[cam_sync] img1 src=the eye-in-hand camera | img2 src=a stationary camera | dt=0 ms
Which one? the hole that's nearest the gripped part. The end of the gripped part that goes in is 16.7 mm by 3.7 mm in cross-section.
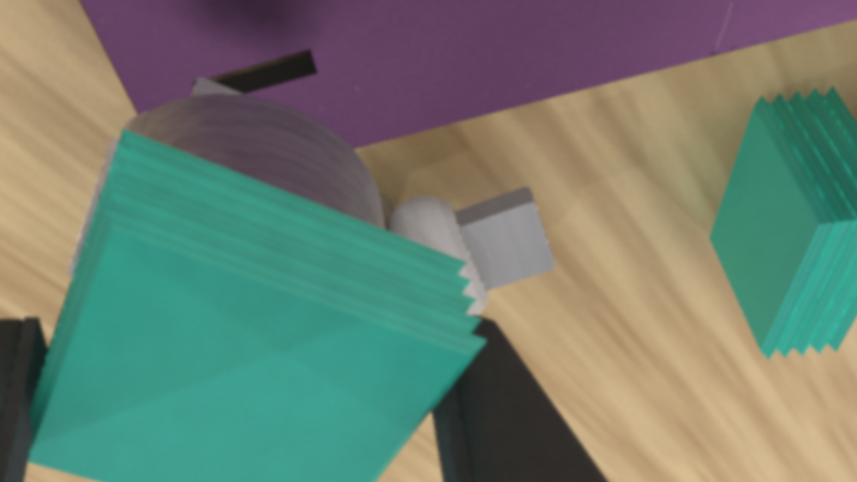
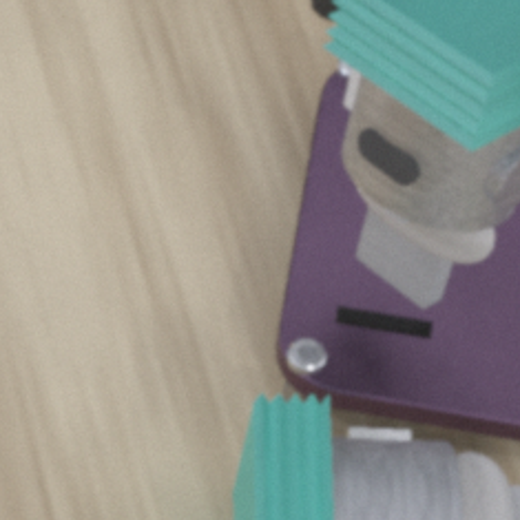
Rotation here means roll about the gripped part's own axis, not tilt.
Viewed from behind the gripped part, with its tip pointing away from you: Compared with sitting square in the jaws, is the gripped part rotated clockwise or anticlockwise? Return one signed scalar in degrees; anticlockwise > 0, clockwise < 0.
-23
